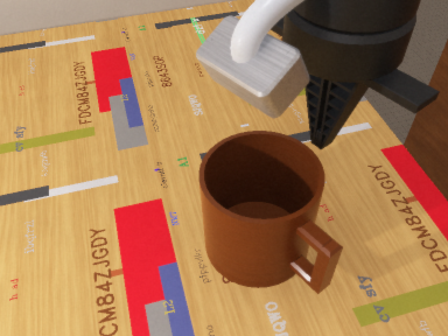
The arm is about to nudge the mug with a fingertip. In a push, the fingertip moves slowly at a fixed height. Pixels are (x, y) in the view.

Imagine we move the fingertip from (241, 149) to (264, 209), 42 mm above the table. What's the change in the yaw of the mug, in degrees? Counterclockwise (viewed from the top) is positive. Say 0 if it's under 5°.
0
